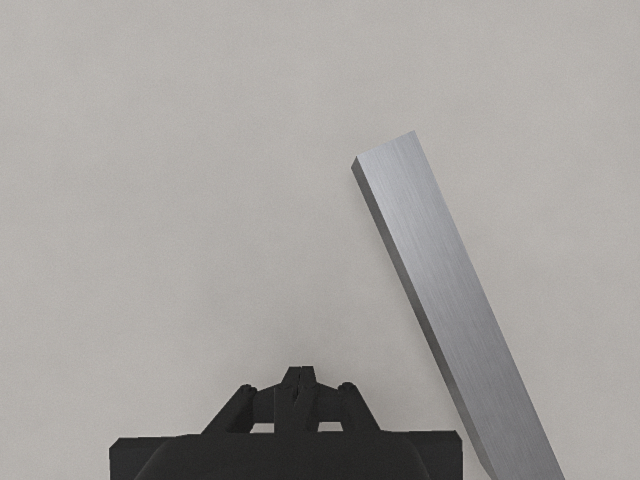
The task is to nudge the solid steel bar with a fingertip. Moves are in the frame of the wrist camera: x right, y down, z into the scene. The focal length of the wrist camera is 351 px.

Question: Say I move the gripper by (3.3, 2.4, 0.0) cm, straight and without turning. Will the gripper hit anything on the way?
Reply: No

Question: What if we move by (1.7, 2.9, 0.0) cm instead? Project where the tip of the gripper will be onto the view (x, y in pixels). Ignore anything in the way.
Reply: (337, 437)

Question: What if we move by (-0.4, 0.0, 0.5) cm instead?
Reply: (294, 372)

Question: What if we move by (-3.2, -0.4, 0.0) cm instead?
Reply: (234, 367)
